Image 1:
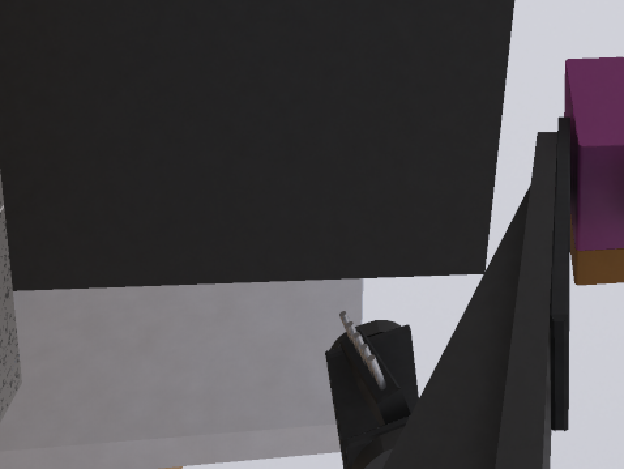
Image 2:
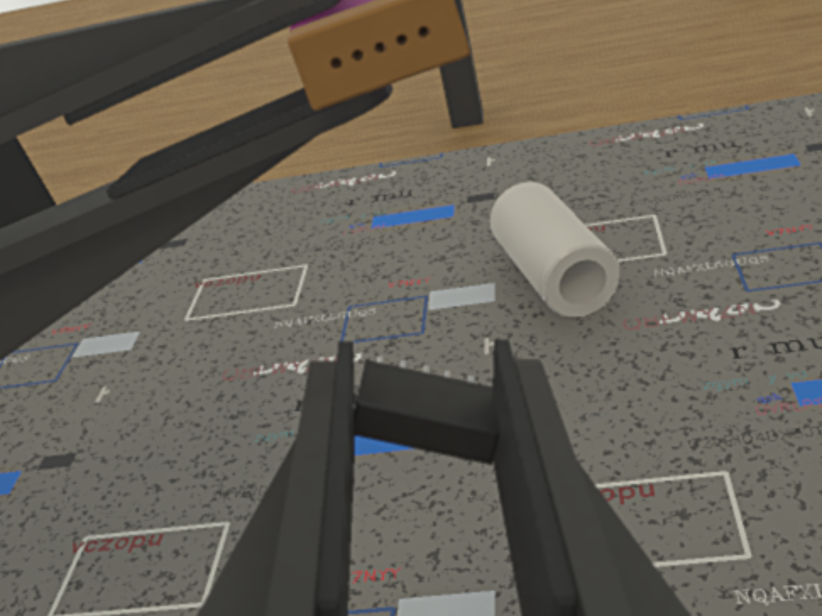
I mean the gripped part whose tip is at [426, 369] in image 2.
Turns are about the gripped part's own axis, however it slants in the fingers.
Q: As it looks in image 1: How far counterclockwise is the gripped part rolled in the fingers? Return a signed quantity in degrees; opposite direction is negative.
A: 12
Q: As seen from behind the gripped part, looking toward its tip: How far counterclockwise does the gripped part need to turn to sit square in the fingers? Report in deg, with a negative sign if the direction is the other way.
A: 12
